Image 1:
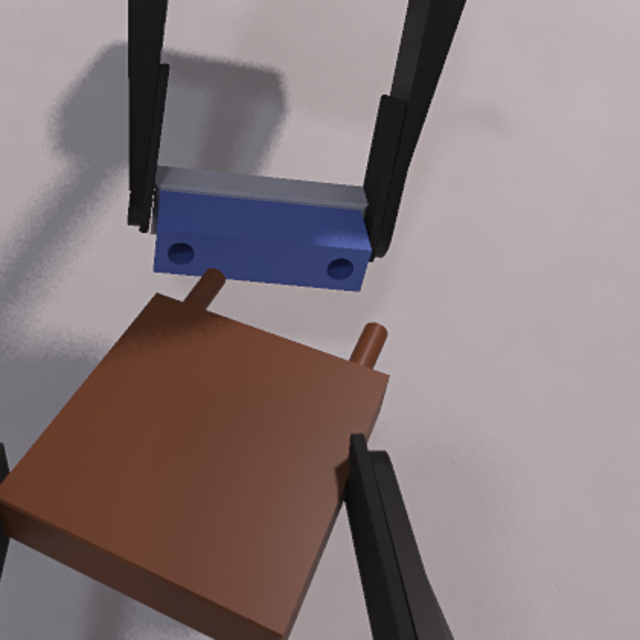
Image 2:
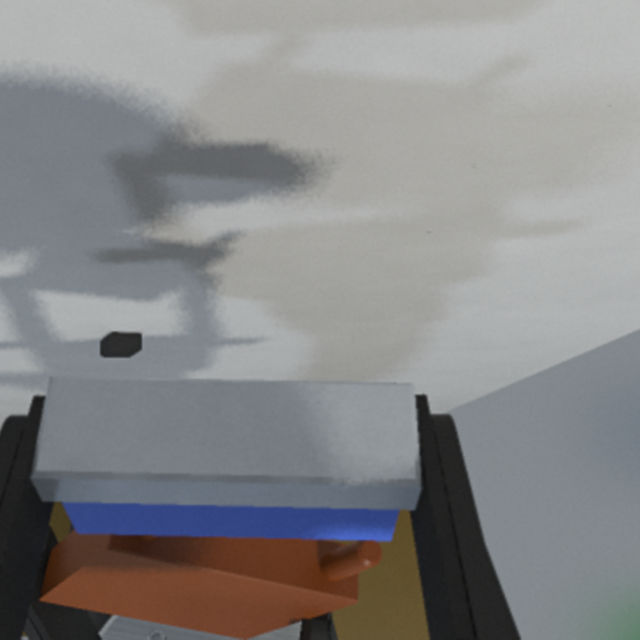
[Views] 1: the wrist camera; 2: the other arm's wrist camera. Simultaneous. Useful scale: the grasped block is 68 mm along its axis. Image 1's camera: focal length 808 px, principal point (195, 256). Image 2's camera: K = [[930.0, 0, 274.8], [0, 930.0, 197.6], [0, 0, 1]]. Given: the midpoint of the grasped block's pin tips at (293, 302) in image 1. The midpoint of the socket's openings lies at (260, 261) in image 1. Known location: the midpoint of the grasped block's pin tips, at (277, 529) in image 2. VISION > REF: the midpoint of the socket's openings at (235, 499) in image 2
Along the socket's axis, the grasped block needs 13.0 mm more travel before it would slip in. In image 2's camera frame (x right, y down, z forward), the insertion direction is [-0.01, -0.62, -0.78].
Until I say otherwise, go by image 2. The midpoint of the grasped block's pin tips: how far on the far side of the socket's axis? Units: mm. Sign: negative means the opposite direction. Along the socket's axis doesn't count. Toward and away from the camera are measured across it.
-0.5

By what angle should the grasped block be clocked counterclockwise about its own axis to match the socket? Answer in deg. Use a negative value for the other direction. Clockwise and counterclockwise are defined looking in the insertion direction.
-3

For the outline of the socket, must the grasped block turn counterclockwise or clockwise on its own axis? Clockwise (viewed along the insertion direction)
Clockwise

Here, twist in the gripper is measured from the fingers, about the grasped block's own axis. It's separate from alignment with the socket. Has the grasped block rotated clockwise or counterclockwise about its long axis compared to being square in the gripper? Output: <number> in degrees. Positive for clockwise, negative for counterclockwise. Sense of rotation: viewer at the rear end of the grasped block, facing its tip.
4

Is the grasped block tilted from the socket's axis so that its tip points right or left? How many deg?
24° right

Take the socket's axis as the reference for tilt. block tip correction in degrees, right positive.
-24

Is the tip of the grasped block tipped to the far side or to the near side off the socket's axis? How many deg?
8° to the near side

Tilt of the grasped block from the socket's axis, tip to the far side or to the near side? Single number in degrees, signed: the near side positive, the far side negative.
8
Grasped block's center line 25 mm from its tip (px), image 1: (245, 382)
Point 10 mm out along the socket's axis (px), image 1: (263, 289)
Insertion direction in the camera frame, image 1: [0.02, -0.58, 0.81]
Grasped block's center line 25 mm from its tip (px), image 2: (220, 558)
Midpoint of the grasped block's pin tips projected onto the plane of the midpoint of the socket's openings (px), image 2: (276, 499)
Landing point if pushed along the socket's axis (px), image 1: (288, 264)
